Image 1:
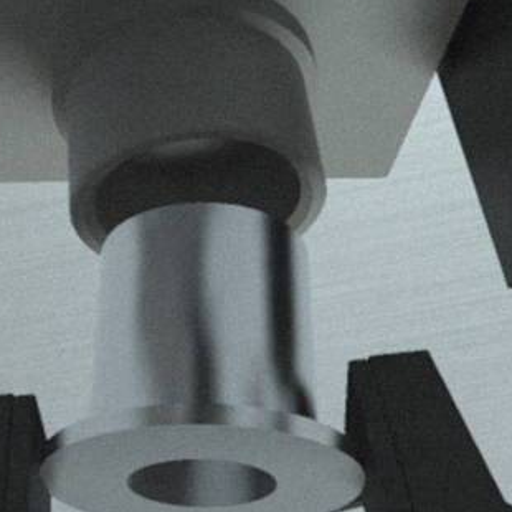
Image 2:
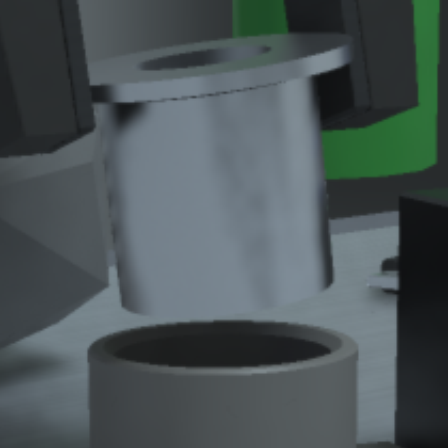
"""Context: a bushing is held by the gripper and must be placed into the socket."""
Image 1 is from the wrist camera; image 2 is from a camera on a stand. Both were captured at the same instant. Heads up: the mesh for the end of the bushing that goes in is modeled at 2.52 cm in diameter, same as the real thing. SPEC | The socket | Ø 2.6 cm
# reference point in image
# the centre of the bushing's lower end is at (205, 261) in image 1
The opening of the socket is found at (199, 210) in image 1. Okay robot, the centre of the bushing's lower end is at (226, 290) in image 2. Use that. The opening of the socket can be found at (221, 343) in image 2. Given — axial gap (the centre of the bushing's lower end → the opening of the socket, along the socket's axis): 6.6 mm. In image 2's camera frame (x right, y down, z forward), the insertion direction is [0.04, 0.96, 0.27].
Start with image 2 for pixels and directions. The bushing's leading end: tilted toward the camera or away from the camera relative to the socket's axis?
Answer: Away

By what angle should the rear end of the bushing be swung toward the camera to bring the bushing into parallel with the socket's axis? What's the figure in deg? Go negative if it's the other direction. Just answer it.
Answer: -3

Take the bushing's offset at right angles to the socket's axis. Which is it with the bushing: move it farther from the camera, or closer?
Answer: Move it farther from the camera, 1.1 mm.

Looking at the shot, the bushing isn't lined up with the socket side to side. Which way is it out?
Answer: Right

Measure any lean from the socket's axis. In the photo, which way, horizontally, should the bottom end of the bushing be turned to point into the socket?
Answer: Left
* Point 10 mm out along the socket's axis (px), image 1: (207, 280)
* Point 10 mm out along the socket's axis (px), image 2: (221, 260)
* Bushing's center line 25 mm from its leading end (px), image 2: (204, 77)
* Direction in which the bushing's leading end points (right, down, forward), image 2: [0.14, 0.94, 0.31]
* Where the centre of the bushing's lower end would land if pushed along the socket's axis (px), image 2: (226, 345)
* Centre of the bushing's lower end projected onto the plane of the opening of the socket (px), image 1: (199, 216)
